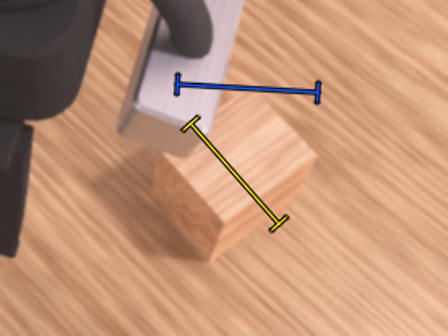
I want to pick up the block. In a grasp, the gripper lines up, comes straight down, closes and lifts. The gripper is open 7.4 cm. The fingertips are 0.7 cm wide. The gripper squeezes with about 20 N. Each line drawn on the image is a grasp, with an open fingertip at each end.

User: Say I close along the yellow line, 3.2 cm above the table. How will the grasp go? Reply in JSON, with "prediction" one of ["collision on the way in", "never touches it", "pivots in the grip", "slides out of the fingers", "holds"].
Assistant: {"prediction": "holds"}
